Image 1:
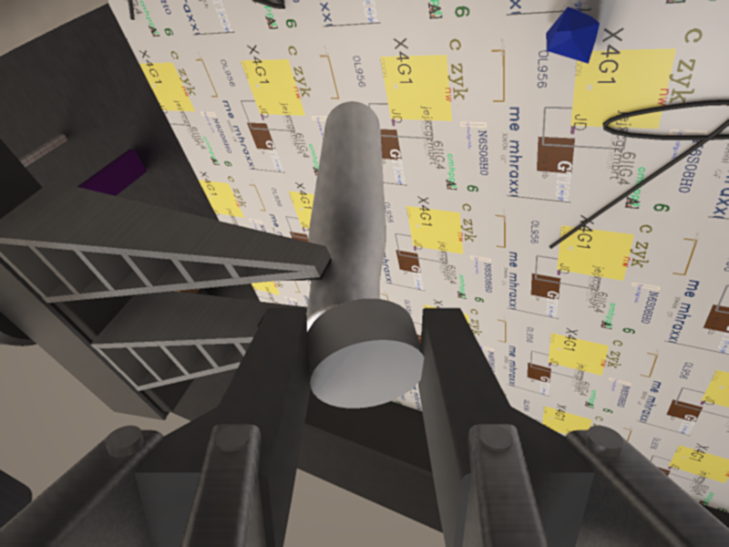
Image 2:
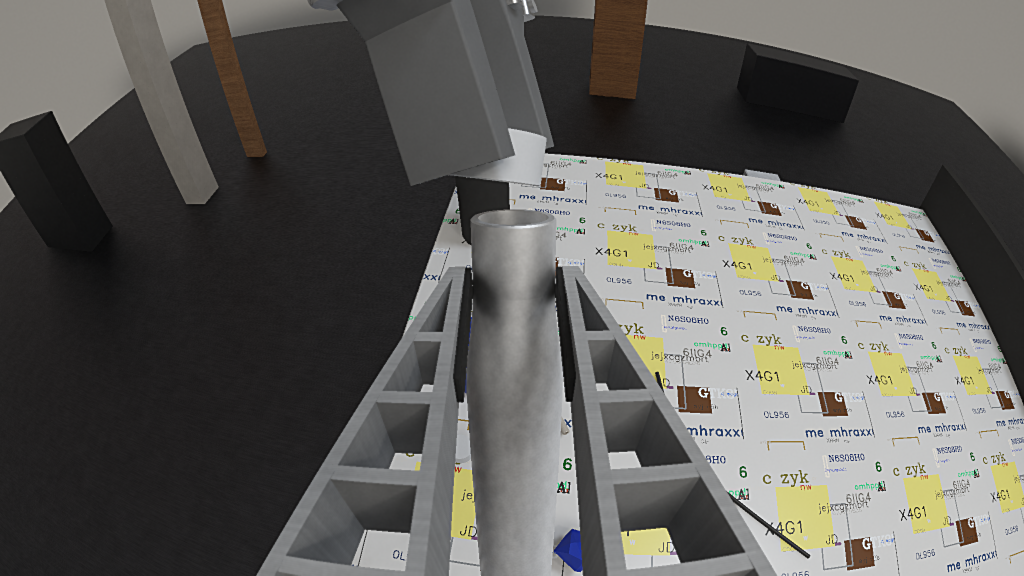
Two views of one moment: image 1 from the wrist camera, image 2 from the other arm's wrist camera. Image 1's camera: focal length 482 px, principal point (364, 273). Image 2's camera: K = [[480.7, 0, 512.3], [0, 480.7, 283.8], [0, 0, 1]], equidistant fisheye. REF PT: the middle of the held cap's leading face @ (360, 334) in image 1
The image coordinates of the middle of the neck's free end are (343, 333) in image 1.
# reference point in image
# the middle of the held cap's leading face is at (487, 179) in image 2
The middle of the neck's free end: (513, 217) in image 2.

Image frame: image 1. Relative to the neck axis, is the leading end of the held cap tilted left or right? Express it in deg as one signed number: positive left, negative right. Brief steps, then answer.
Leading end at (360, 334)
10 mm back along its center line: (367, 369)
If it were straight, that would be at (359, 367)
The difference has a component of 7.7 px right
At about 4.45 px/mm, that's 7.7 / 4.45 = 1.7 mm
Its back end leans asin(1.7 / 10) = 10° that way, so its leading end points left
=> 10
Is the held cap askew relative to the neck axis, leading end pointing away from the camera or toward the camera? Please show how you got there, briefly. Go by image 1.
Leading end at (360, 334)
10 mm back along its center line: (367, 369)
If it were straight, that would be at (359, 367)
The difference has a component of 2.4 px away from the camera
At about 2.87 px/mm, that's 2.4 / 2.87 = 0.8 mm
Its back end leans asin(0.8 / 10) = 5° that way, so its leading end points toward the camera
=> toward
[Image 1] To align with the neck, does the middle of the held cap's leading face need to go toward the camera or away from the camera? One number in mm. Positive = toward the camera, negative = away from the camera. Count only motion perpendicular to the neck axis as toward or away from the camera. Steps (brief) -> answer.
Image 1: leading end at (360, 334), neck at (343, 333)
Image 2: leading end at (487, 179), neck at (513, 217)
Let g be the gap along the axis, d the offset away from image 1's camera, and s the offset to the right in image 1
s ≈ 4.3 mm
In image 1 it looks 0.1 mm out along the axis: 0.73 g + 0.68 d - 0.02 s = 0.1
In image 2 it looks 9.3 mm out along the axis: 0.98 g - 0.07 d + 0.19 s = 9.3
Solving: g = 8.1 mm, d = -8.4 mm
=> -8.4
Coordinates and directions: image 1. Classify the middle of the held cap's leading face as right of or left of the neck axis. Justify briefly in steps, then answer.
Leading end at (360, 334), neck at (343, 333)
Gap along the axis ≈ 8.1 mm
Pushed straight on, it lands at (360, 311)
Its miss has a component of 16.7 px right
Scale that way ≈ 3.88 px/mm
Offset = 16.7 / 3.88 = 4.3 mm
=> right
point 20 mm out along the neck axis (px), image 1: (340, 396)
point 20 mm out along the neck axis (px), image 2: (512, 132)
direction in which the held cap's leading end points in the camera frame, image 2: [-0.13, 0.97, 0.21]
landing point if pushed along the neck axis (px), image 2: (488, 211)
